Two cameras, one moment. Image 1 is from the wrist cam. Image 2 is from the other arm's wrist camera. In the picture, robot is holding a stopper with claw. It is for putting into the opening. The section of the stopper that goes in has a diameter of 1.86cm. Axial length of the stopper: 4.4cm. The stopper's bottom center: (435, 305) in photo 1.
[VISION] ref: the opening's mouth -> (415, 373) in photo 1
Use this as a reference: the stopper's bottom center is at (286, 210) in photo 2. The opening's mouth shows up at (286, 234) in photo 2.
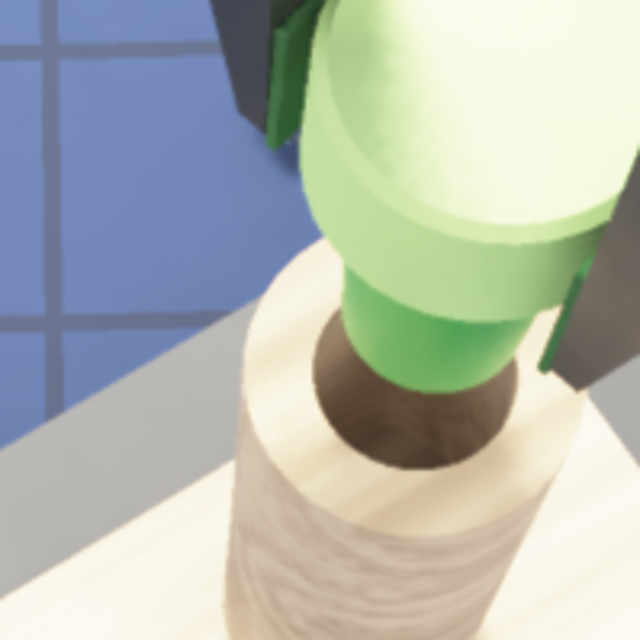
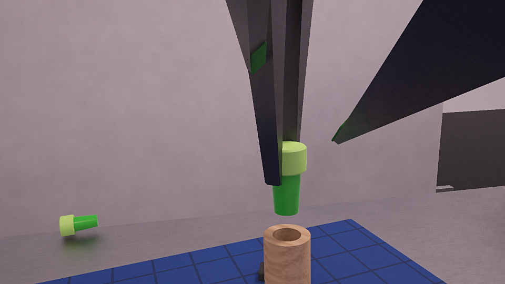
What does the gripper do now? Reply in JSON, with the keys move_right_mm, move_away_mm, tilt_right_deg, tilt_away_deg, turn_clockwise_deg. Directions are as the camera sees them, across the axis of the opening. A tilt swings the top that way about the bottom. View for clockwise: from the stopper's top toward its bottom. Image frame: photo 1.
{"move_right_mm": 0.0, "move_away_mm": 0.1, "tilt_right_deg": 0, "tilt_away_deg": 0, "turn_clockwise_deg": 0}
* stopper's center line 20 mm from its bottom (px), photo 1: (462, 207)
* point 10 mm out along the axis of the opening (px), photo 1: (426, 333)
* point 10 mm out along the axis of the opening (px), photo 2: (286, 220)
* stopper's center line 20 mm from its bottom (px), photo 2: (286, 181)
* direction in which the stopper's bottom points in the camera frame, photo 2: [0.03, 0.97, 0.23]
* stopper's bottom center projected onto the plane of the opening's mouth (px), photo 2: (286, 234)
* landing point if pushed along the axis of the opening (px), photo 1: (415, 374)
